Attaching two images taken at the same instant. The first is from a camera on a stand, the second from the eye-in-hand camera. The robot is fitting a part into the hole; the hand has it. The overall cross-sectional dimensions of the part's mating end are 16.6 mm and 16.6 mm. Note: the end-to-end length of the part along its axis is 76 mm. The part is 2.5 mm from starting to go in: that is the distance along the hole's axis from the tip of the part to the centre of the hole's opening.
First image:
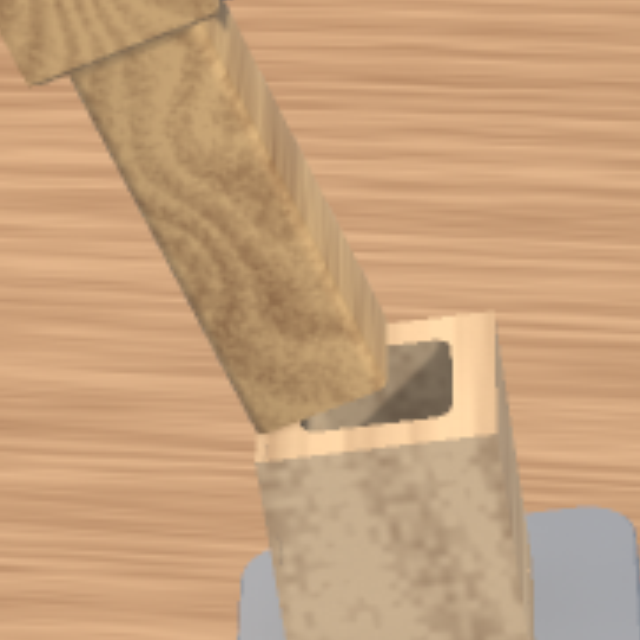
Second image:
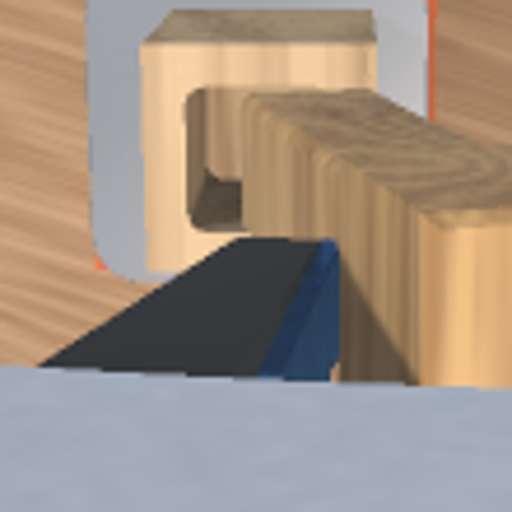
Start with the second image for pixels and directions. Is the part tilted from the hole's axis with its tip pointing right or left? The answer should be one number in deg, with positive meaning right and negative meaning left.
-16

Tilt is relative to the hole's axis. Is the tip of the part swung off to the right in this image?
No.

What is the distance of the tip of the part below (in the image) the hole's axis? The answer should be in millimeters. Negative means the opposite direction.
-0.5

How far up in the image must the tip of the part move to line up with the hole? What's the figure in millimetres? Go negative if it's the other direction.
-0.5

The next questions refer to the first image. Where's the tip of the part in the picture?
[322, 375]

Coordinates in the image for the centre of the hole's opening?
[376, 385]

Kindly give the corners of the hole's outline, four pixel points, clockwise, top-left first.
[303, 356], [451, 338], [452, 415], [300, 434]

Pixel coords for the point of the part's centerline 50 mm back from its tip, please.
[140, 25]

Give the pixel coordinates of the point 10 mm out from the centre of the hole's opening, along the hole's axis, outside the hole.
[364, 311]

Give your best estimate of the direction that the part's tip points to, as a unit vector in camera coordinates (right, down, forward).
[0.39, 0.82, 0.42]

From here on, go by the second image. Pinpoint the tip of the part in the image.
[309, 160]

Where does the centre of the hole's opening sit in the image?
[259, 160]

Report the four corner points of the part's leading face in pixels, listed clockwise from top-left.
[239, 94], [377, 87], [377, 224], [242, 234]

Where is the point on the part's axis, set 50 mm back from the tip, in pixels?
[455, 270]

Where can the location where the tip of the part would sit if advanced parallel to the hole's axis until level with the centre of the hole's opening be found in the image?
[310, 156]

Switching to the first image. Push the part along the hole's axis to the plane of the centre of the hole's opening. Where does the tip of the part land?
[325, 393]
